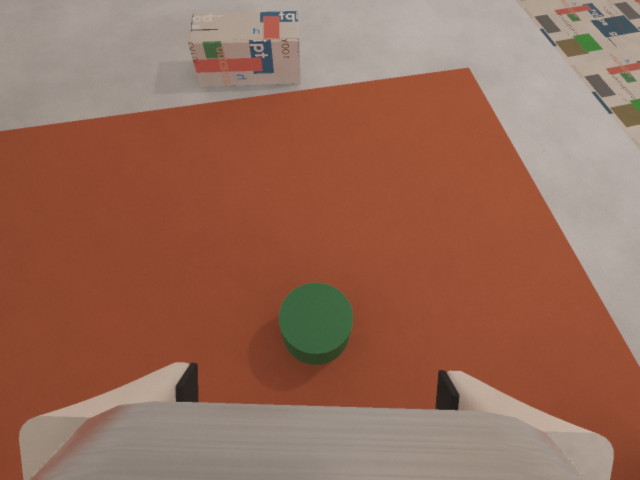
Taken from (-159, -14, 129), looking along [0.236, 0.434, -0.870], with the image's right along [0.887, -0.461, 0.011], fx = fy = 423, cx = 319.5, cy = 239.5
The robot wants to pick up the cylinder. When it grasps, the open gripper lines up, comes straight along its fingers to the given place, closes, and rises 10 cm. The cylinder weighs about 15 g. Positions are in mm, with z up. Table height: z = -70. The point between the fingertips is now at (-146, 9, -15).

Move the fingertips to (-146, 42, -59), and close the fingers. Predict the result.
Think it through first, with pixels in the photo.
Open fingertips: (197, 334) and (369, 339)
Their height above the table: 11 mm
Way in: clear.
The fingers overlap it by 13 mm from their tips.
Width at the pads: 31 mm
Once gripped, the pads press on it about 15° from head-on.
Weight: about 15 g
Center of mass: (316, 323)
The pads can hold that.
Answer: It's held firmly, and lifts cleanly.
